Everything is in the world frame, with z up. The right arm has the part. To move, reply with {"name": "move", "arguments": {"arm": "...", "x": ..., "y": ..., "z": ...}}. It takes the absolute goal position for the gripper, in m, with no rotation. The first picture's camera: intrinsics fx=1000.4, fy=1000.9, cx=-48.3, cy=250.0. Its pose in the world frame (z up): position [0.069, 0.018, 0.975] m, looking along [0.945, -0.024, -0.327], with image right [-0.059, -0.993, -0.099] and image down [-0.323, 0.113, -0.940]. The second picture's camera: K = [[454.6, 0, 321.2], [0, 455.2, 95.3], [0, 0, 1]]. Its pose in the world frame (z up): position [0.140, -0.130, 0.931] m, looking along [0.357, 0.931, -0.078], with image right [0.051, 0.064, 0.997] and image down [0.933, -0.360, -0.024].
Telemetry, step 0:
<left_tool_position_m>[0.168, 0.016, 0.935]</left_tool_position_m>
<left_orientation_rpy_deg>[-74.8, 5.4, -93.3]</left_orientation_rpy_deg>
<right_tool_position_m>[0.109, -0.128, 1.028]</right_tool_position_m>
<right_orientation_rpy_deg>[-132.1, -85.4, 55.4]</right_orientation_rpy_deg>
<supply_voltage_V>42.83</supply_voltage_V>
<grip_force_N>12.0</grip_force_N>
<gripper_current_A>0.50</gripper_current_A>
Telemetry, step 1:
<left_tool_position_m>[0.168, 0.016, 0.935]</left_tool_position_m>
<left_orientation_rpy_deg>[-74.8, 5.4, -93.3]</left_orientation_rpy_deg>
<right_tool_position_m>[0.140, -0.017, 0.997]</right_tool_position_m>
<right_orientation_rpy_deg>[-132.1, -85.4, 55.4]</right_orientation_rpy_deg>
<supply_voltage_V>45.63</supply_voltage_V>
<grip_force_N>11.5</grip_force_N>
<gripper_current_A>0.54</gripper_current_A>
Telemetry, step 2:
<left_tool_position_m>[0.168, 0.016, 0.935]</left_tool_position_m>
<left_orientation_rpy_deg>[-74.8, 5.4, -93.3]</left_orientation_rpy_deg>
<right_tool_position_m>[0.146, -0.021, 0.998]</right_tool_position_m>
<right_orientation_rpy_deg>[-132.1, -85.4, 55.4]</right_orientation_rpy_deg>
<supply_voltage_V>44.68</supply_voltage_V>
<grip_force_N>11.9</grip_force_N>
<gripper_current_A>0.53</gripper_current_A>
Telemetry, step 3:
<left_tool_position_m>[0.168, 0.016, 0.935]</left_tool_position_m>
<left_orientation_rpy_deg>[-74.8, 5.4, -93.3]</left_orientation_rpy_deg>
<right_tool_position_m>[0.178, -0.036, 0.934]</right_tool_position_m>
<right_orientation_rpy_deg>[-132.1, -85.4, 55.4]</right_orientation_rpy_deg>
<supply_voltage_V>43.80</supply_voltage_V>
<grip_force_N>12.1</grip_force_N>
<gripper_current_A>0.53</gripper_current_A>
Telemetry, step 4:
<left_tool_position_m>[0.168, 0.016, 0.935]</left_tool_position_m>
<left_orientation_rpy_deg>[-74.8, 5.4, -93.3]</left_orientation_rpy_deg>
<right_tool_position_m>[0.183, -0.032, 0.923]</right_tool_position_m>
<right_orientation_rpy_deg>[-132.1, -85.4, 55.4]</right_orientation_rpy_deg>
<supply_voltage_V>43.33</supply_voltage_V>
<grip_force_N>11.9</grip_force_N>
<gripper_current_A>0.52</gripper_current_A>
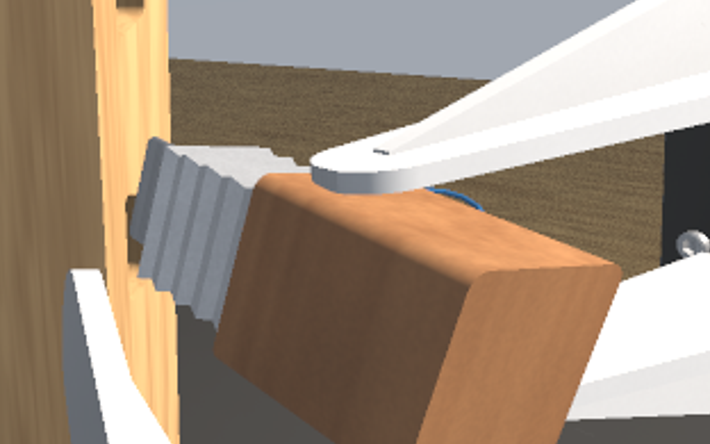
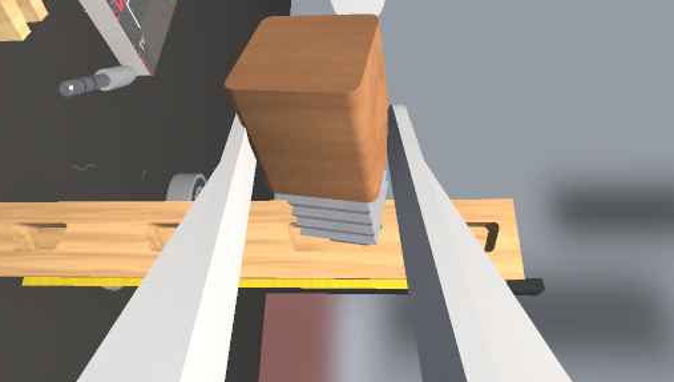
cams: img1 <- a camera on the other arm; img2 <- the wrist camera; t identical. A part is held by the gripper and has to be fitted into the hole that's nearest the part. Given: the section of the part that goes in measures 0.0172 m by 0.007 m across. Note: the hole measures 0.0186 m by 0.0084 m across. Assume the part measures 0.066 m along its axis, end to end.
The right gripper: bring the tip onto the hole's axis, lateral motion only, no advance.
{"name": "move", "arguments": {"arm": "right", "x": 0.184, "y": -0.033, "z": 0.913}}
